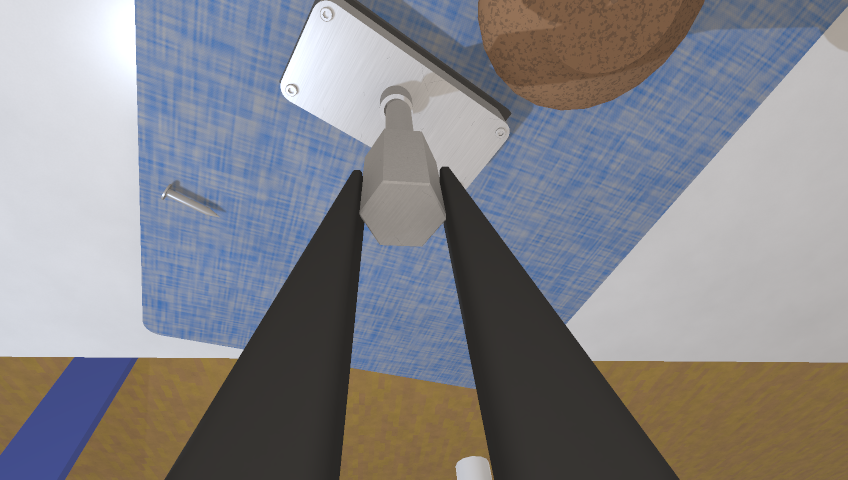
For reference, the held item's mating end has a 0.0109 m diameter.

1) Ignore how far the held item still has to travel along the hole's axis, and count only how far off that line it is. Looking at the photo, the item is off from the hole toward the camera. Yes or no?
Yes
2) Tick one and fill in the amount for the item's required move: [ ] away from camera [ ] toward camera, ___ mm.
Away from camera, 3 mm
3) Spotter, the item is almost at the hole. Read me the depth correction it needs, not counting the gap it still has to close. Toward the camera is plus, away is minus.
-3 mm
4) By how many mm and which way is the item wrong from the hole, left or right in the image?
1 mm right
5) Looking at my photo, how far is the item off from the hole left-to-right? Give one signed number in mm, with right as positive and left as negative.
+1 mm
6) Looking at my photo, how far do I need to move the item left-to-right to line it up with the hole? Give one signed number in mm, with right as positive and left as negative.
-1 mm
